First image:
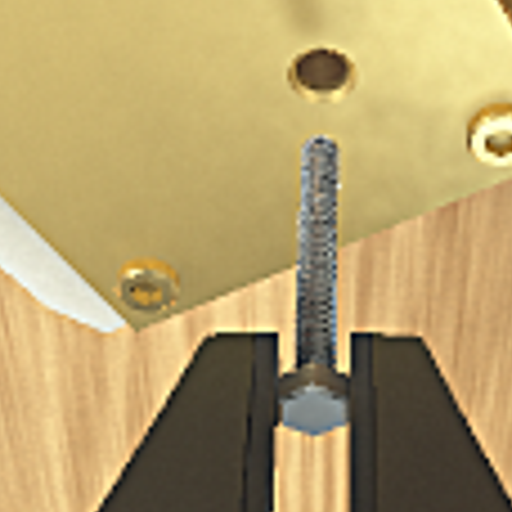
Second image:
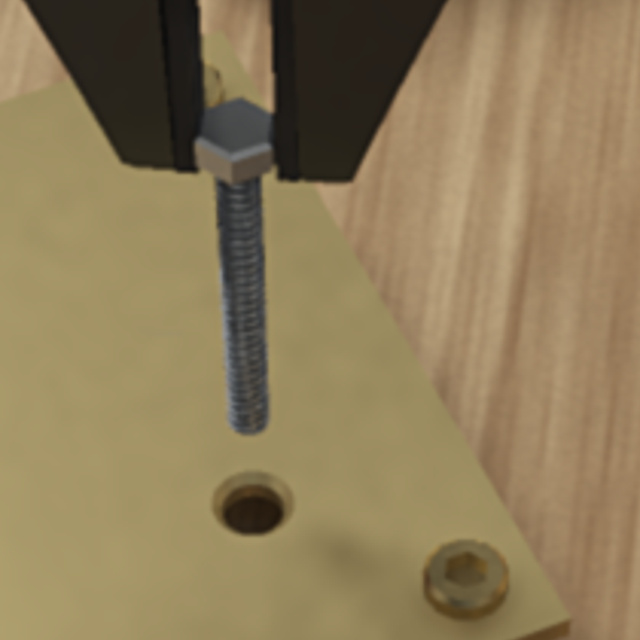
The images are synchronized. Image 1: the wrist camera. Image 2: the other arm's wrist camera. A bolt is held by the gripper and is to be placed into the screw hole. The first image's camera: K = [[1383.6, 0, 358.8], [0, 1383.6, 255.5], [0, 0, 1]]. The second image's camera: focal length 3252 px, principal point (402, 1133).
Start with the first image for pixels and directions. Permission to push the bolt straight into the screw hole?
Yes. It's lined up and straight, so push it straight in.
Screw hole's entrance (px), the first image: (322, 76)
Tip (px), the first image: (320, 148)
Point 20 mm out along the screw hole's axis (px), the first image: (317, 240)
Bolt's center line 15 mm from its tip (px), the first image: (316, 282)
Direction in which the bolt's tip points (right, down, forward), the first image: [0.00, -0.70, 0.72]
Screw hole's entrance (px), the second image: (253, 503)
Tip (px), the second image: (248, 420)
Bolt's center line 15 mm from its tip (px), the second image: (242, 266)
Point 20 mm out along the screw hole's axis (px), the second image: (244, 308)
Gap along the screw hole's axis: 9.2 mm
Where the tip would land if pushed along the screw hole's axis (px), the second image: (252, 506)
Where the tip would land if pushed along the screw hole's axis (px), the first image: (322, 78)
